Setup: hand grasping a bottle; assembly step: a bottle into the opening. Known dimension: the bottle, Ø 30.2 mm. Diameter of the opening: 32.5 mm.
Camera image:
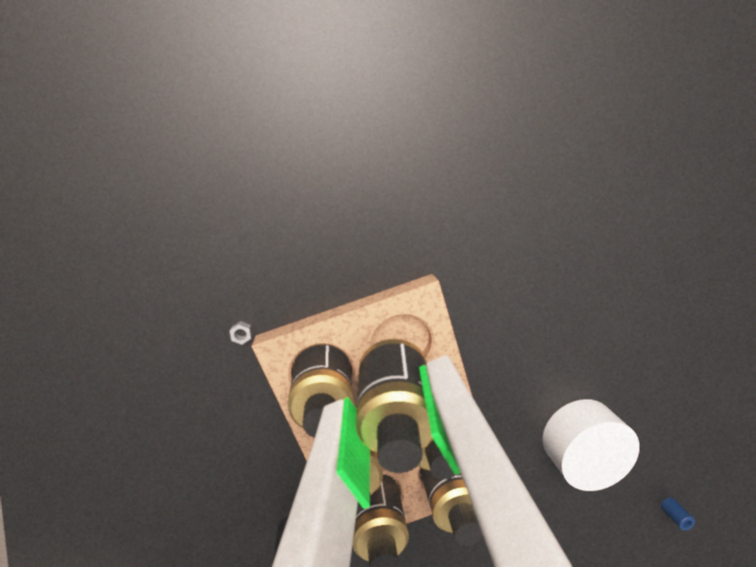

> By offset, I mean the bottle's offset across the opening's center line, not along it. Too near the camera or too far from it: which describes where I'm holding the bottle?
Too near the camera.
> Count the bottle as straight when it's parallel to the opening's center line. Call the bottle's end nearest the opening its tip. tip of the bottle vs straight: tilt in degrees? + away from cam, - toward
-5°
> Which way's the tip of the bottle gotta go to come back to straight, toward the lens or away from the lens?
Away
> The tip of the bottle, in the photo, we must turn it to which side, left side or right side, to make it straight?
left
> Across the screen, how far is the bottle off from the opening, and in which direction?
7.7 mm to the left
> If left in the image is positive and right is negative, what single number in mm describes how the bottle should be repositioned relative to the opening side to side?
-7.7 mm
